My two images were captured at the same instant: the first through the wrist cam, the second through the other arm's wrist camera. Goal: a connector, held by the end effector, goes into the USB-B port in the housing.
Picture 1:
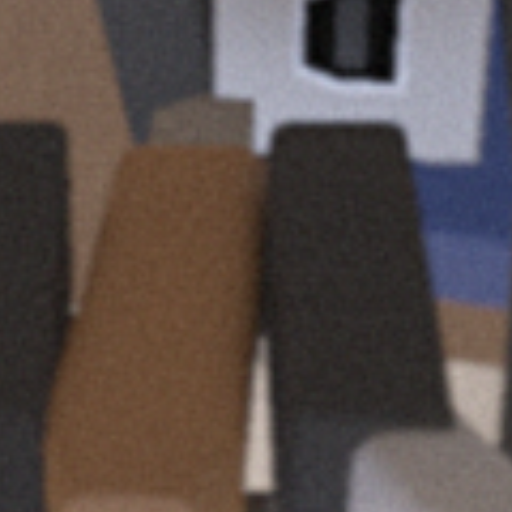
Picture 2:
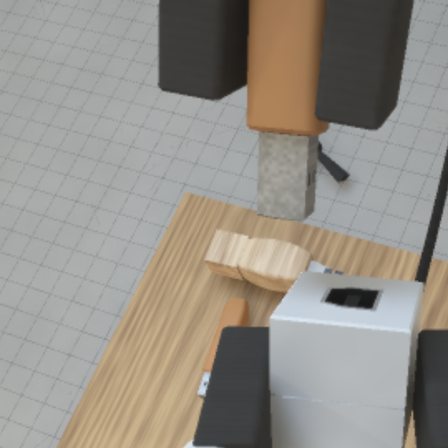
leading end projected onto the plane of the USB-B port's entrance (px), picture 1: (221, 65)

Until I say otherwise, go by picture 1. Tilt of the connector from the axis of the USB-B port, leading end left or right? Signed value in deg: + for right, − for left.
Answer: -1

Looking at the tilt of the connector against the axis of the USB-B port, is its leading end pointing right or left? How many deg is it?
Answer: left, 1°

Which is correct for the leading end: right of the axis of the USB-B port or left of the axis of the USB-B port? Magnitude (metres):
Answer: left, 0.0097 m
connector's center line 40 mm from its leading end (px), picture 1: (153, 431)

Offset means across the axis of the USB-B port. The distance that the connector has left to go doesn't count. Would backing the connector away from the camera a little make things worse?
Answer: Yes

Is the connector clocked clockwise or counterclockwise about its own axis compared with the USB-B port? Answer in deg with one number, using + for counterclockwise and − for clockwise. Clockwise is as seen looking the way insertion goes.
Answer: 1
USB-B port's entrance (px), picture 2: (351, 297)
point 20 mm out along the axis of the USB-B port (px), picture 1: (340, 160)
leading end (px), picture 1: (205, 145)
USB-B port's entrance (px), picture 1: (350, 34)
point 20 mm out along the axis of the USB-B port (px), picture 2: (357, 168)
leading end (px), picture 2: (285, 214)
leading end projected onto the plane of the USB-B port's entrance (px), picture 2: (285, 298)
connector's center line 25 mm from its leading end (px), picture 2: (293, 30)

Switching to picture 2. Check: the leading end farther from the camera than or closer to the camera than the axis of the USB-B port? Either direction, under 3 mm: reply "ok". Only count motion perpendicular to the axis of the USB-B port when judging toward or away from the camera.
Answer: ok

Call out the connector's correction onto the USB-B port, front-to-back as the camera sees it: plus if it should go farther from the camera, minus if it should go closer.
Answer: +1.1 mm
